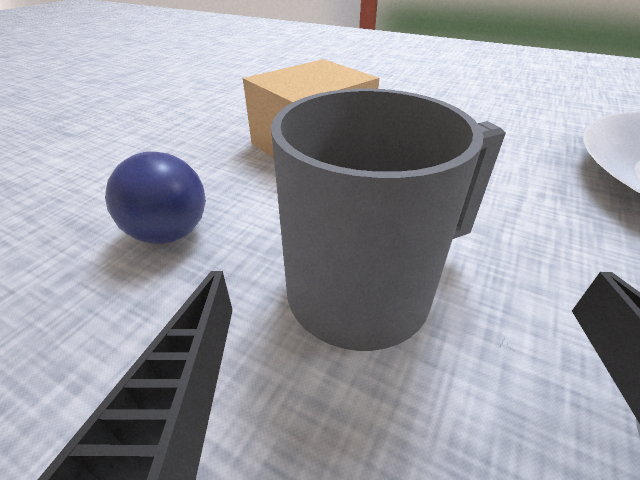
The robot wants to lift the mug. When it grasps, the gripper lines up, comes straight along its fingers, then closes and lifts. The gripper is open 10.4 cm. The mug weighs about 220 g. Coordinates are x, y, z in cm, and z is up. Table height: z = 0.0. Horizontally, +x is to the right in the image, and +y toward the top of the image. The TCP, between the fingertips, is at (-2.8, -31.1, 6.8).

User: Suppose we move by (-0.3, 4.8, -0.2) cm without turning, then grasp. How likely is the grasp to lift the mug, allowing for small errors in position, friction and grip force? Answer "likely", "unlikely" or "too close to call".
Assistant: likely

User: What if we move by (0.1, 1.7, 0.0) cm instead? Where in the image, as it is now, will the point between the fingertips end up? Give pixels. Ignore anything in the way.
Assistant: (399, 251)

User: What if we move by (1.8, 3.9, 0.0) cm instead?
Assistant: (435, 212)

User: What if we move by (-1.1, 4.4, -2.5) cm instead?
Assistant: (351, 252)

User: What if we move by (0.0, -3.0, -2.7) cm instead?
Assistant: (410, 438)
